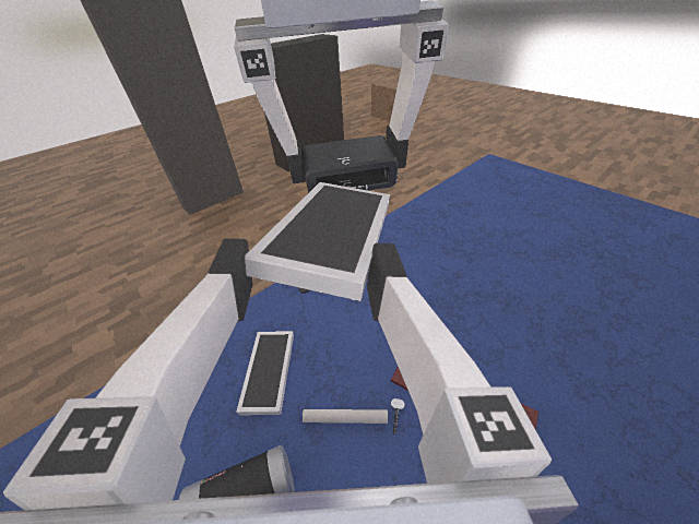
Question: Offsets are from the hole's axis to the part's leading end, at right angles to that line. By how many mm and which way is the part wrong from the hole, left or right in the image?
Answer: 2.9 mm left
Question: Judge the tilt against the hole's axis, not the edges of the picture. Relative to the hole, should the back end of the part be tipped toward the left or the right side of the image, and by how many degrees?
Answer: Toward the right side, 16.0 degrees
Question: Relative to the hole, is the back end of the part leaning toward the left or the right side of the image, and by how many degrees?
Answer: Toward the left side, 16.0 degrees
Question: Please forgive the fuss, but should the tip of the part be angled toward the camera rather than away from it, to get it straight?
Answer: Yes
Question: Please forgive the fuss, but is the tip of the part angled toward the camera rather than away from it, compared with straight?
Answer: No
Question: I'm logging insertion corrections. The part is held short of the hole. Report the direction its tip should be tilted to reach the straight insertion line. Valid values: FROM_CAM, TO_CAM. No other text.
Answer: TO_CAM
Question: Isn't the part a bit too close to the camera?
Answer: No
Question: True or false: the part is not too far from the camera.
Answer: False
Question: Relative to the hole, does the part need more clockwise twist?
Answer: No.
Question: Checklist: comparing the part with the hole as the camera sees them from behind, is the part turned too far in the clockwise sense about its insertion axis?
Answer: Yes
